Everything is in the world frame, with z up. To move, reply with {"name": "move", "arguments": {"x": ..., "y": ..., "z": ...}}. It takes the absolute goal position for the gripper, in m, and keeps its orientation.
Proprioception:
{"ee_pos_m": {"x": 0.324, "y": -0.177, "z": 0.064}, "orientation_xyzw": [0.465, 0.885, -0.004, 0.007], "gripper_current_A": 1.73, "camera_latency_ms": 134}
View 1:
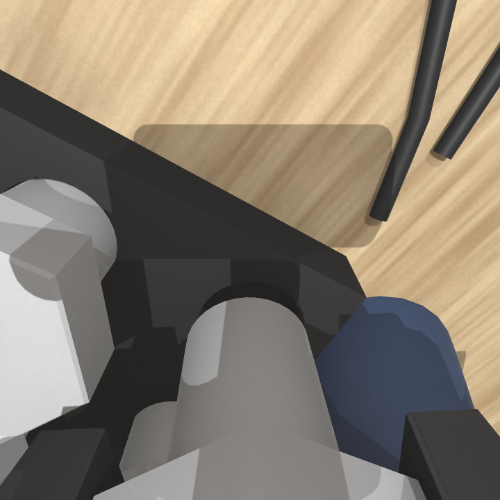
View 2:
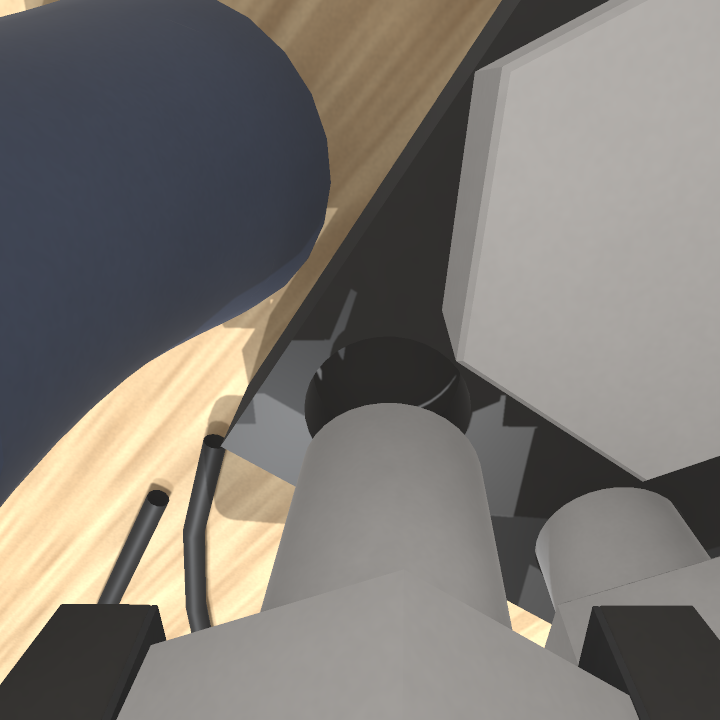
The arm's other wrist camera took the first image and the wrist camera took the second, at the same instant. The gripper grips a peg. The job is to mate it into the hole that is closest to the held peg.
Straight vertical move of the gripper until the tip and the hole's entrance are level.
{"name": "move", "arguments": {"x": 0.324, "y": -0.177, "z": 0.052}}

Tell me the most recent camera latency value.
134 ms

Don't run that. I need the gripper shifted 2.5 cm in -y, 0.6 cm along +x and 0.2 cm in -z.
{"name": "move", "arguments": {"x": 0.330, "y": -0.202, "z": 0.062}}
